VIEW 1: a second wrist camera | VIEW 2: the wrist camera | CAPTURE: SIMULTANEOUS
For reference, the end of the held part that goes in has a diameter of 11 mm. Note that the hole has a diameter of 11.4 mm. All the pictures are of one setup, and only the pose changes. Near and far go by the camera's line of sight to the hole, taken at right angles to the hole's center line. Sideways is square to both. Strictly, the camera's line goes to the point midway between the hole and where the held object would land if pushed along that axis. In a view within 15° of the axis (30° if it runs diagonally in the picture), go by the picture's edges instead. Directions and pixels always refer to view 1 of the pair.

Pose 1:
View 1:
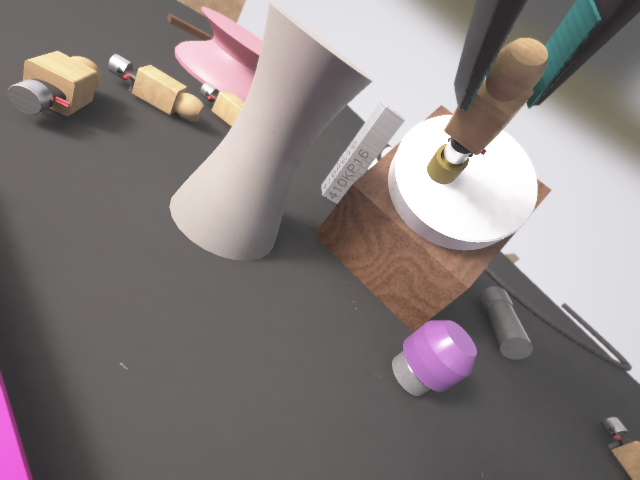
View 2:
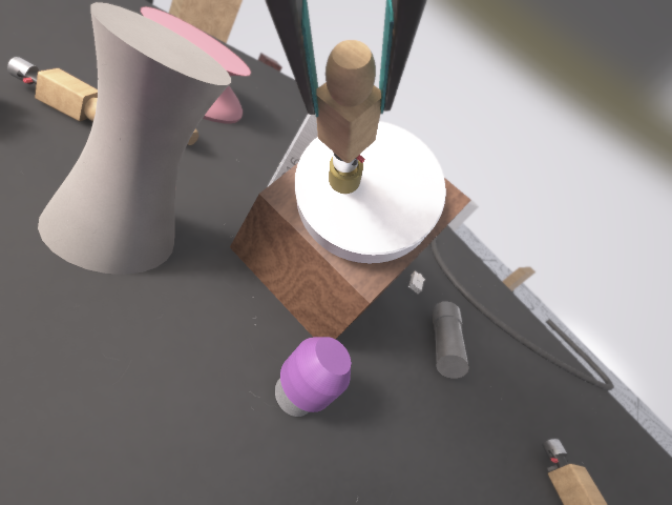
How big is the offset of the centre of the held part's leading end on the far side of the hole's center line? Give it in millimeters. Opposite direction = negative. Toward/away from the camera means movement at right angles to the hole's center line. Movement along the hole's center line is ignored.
-1.4
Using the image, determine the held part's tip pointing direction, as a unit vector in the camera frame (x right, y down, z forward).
[0.00, 0.32, 0.95]

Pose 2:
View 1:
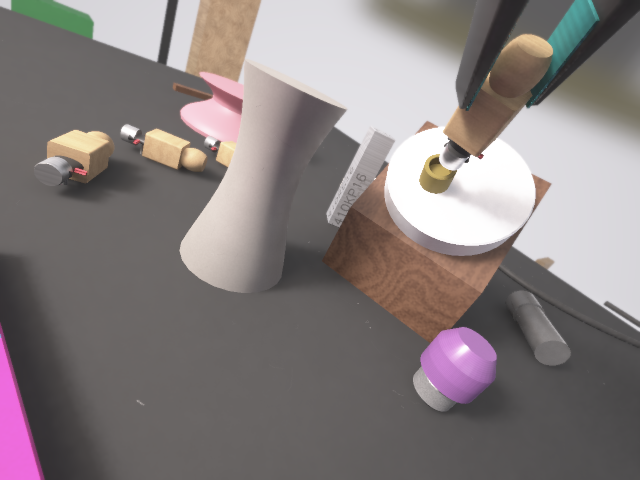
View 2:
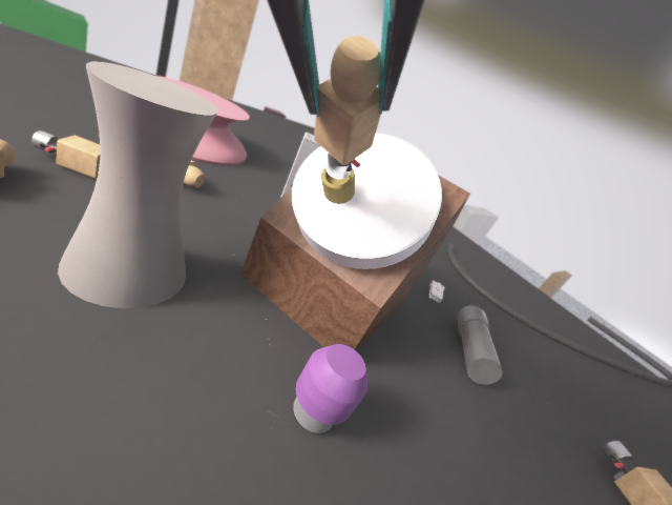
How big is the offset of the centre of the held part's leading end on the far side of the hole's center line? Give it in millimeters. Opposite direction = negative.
-3.3
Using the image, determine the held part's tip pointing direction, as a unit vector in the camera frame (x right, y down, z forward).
[-0.11, 0.43, 0.90]

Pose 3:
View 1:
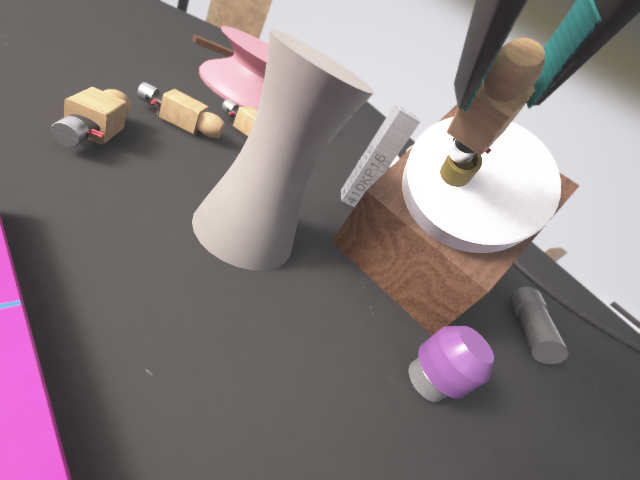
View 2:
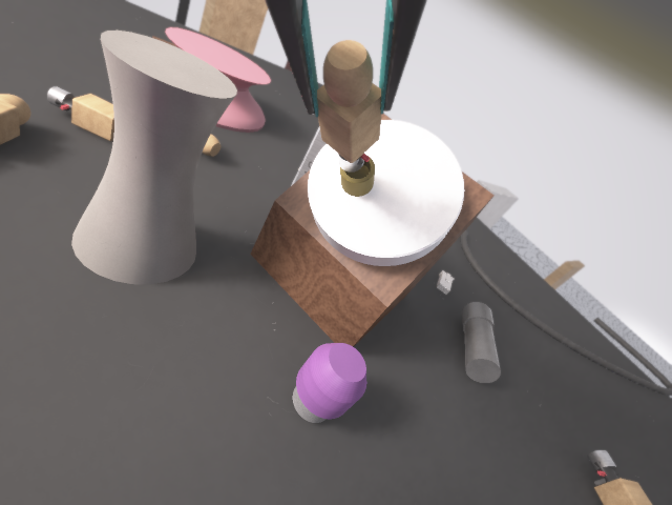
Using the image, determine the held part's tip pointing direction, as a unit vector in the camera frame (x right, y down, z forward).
[0.07, 0.32, 0.95]

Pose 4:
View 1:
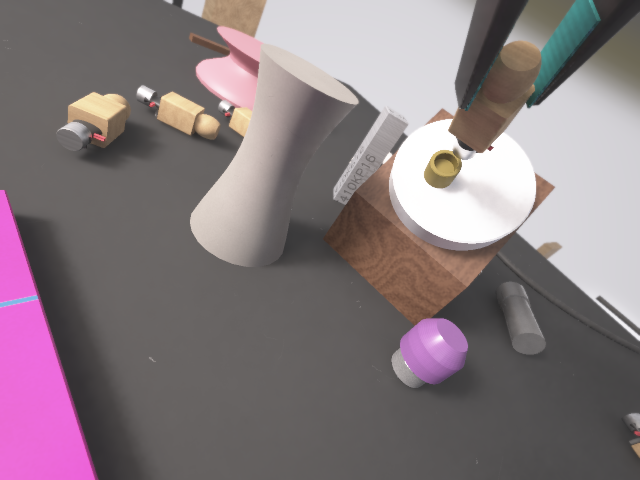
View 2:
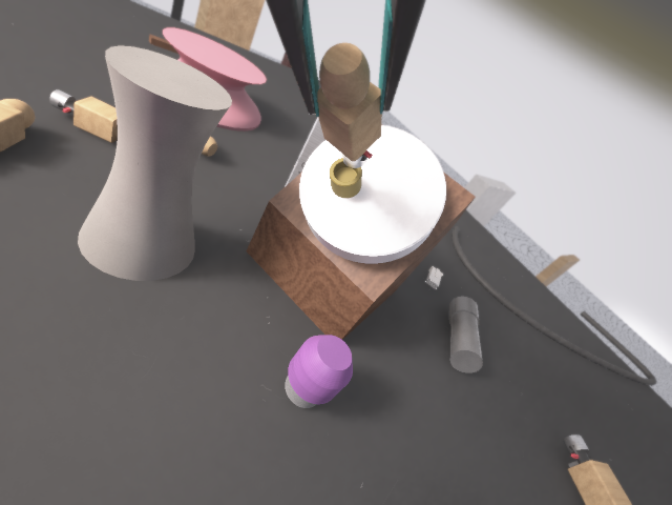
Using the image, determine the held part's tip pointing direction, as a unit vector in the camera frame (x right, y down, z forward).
[0.13, 0.26, 0.96]
